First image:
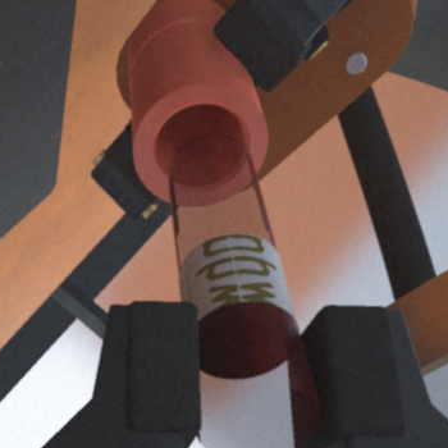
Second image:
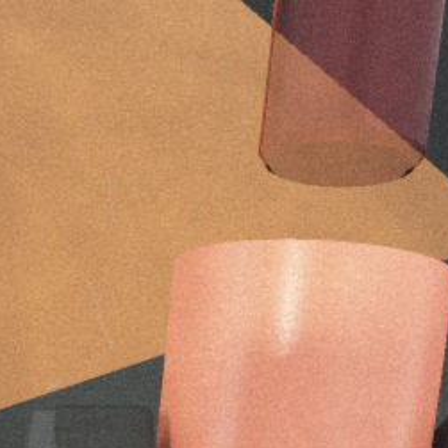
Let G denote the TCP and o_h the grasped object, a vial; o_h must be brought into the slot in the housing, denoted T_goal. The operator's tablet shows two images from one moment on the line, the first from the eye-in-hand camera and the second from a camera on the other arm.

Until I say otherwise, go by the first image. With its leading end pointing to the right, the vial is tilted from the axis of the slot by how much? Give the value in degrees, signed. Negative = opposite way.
0
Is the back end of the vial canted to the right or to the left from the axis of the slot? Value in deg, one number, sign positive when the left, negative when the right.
0
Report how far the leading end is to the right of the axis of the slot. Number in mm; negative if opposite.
1.0
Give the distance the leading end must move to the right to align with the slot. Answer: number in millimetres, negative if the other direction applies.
-1.0
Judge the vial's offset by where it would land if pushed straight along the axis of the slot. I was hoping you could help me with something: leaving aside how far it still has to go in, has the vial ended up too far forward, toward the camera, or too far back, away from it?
forward
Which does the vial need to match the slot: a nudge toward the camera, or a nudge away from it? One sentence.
It needs a nudge away from the camera.
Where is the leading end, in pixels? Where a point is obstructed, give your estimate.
(209, 170)
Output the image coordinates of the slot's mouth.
(200, 149)
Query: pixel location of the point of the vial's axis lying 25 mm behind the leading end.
(227, 263)
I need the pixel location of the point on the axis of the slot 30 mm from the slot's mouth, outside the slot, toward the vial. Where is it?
(218, 252)
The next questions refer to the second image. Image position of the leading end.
(338, 166)
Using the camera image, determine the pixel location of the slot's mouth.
(309, 271)
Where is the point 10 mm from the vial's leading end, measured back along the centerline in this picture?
(352, 51)
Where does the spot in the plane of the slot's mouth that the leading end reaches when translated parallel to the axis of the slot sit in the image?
(325, 274)
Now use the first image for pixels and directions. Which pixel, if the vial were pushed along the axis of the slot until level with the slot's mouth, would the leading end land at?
(204, 141)
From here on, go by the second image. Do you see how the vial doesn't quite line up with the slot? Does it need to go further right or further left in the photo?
It needs to go further left.
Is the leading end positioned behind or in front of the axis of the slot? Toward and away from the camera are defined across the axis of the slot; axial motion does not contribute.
Behind
